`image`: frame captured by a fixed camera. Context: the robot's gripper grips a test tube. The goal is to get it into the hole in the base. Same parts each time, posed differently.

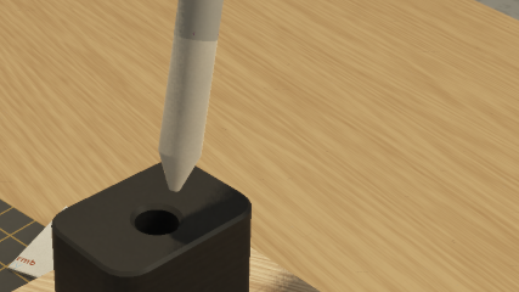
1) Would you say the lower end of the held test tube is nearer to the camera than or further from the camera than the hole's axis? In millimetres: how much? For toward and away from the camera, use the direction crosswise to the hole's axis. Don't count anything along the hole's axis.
8 mm nearer
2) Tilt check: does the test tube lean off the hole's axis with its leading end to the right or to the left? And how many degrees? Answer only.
8 deg left
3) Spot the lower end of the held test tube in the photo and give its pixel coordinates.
[174, 189]
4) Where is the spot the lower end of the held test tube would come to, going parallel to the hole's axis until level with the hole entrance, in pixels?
[174, 233]
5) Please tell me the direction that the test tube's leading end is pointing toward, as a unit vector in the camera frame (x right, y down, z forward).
[-0.12, 0.98, 0.13]

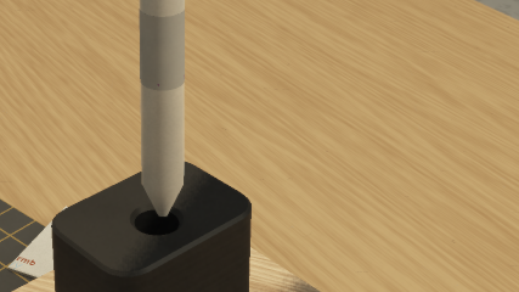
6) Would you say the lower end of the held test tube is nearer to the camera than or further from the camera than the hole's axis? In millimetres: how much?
1 mm further
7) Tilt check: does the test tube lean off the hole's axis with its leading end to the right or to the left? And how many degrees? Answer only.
0 deg
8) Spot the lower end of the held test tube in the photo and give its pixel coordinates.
[162, 213]
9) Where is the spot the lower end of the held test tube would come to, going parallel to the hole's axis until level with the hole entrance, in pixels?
[162, 217]
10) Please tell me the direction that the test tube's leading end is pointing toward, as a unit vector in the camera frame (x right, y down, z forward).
[0.03, 0.92, 0.39]

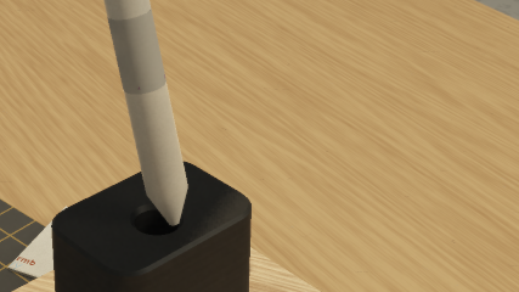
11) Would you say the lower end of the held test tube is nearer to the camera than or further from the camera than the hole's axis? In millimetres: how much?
3 mm nearer
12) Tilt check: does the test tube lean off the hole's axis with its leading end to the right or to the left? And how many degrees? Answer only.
11 deg right
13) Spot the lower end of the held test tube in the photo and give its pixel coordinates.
[174, 222]
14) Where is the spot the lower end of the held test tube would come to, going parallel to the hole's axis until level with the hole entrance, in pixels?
[174, 223]
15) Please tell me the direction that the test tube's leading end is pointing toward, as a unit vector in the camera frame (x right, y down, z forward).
[0.21, 0.93, 0.29]

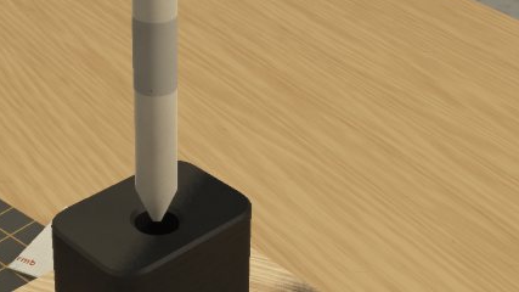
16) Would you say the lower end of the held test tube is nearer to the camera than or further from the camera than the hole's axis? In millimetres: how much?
0 mm
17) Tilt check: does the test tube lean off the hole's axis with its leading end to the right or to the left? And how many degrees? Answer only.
0 deg
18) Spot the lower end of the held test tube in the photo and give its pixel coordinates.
[156, 218]
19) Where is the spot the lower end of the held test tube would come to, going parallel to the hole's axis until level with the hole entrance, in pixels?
[156, 218]
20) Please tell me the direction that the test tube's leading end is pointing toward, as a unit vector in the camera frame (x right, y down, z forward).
[0.04, 0.92, 0.40]

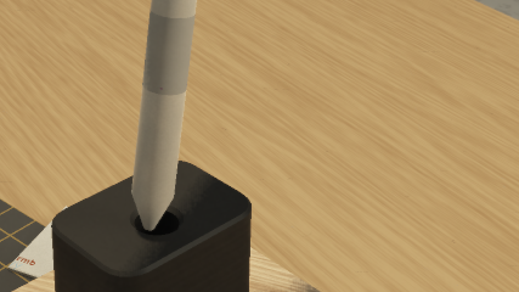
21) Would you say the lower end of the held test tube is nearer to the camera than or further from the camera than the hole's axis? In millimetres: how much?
6 mm nearer
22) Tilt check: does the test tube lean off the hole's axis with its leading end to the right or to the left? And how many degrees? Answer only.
6 deg left
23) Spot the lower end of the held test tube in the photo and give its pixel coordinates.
[148, 227]
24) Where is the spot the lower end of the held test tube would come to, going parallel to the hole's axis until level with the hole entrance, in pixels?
[148, 229]
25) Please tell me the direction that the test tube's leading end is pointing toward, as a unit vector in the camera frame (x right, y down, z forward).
[-0.08, 0.95, 0.29]

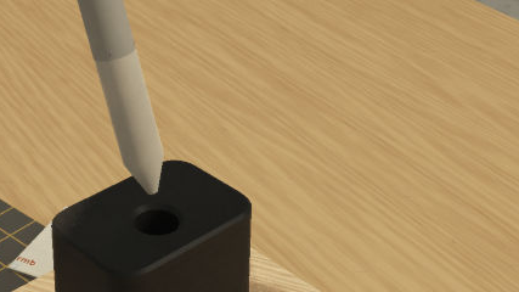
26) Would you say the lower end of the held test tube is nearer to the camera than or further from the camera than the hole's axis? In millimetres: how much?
1 mm further
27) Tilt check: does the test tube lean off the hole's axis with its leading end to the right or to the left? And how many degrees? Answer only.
13 deg right
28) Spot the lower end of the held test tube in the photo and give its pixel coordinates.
[152, 191]
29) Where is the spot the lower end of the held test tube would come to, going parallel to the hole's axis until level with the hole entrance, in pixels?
[152, 216]
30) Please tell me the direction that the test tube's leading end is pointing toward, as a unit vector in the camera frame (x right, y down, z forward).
[0.26, 0.93, 0.25]

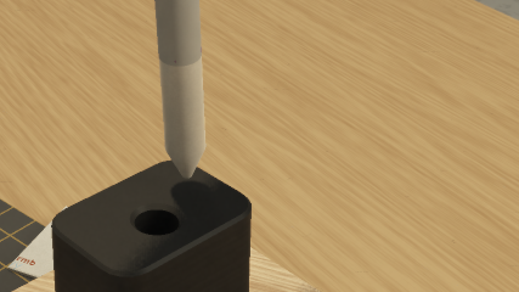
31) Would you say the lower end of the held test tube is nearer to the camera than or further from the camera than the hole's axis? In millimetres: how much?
19 mm further
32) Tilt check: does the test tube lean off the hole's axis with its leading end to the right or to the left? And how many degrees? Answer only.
3 deg right
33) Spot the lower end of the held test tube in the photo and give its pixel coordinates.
[186, 175]
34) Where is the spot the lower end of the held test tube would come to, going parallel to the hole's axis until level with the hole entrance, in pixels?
[186, 187]
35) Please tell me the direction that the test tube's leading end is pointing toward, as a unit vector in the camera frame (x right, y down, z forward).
[0.09, 0.87, 0.49]

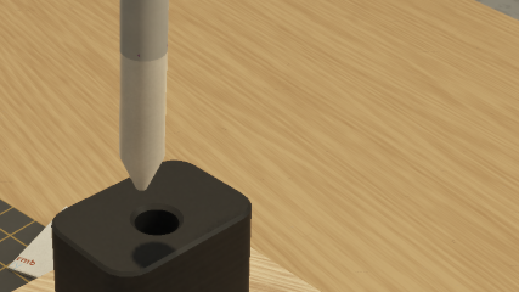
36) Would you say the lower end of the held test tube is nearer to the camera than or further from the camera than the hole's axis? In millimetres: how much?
16 mm nearer
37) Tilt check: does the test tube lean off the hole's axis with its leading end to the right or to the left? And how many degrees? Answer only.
2 deg left
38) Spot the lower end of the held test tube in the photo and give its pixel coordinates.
[141, 187]
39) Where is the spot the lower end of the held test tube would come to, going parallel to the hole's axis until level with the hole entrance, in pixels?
[142, 246]
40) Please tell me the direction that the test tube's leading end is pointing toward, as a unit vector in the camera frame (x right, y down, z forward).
[0.01, 0.89, 0.46]
